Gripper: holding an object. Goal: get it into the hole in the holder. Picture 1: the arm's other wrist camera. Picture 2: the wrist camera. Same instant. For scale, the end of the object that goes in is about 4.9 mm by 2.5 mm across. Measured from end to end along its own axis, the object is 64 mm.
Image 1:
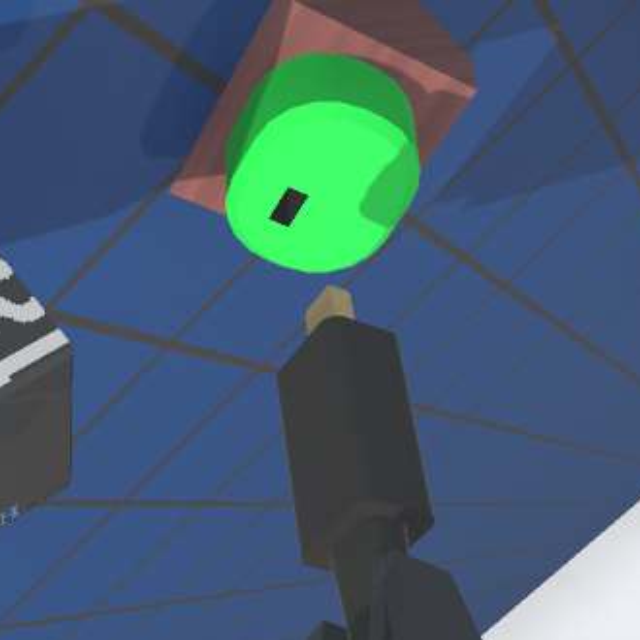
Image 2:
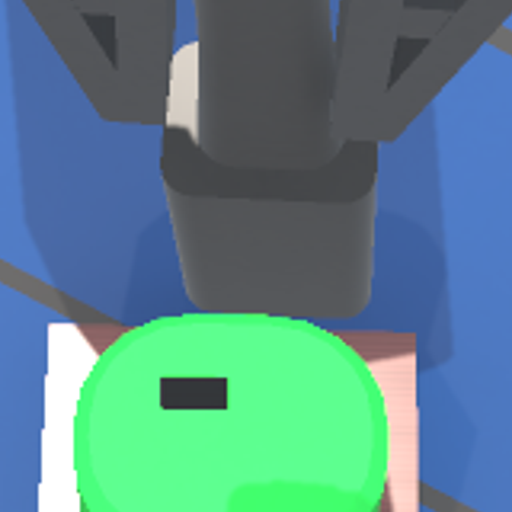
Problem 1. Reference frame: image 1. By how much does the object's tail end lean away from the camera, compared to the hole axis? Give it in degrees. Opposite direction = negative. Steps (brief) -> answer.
Leading end at x=326, y=300
30 mm back along its center line: x=367, y=540
If it were straight, that would be at x=340, y=522
The difference has a component of 21.4 px further from the camera
At about 6.74 px/mm, that's 21.4 / 6.74 = 3.2 mm
Its tail end leans asin(3.2 / 30) = 6° that way, so its leading end points nearer to the camera
Answer: +6
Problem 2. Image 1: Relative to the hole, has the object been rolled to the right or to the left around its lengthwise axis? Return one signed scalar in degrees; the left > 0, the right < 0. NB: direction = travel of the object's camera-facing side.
-3
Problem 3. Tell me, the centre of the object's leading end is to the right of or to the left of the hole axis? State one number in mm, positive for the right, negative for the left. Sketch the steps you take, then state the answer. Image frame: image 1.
Leading end at x=326, y=300, hole at x=288, y=207
Gap along the axis ≈ 21.7 mm
Pushed straight in, it lands at x=318, y=170
Its miss has a component of 31.9 px to the right
Scale that way ≈ 8.69 px/mm
Offset = 31.9 / 8.69 = 3.7 mm
Answer: +3.7
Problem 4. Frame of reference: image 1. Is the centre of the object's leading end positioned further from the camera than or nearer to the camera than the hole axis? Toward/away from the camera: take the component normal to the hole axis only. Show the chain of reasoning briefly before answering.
Image 1: leading end at x=326, y=300, hole at x=288, y=207
Image 2: leading end at x=283, y=284, hole at x=194, y=392
Let g be the gap along the axis, d the offset away from image 1's camera, and s the offset to the right in image 1
s ≈ 3.7 mm
In image 1 it looks 9.5 mm out along the axis: 0.62 g + 0.78 d - 0.01 s = 9.5
In image 2 it looks 7.2 mm out along the axis: 0.37 g - 0.43 d - 0.82 s = 7.2
Solving: g = 21.8 mm, d = -5.1 mm
Answer: Nearer
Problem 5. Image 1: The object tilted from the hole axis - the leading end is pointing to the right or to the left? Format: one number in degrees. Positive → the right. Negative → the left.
-5
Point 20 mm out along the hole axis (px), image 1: x=293, y=326
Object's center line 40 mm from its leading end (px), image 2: x=265, y=49
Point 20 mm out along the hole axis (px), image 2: x=192, y=283
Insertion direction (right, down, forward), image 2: [0.01, 0.43, 0.90]
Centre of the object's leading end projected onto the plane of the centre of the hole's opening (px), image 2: x=274, y=403
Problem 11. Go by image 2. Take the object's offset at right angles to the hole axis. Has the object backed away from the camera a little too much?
No
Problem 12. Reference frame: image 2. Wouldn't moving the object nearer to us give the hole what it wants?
No
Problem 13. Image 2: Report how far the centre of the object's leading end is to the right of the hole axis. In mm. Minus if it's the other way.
+6.1
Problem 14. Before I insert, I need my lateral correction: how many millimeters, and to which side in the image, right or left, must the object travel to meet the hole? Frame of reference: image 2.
6.1 mm, left
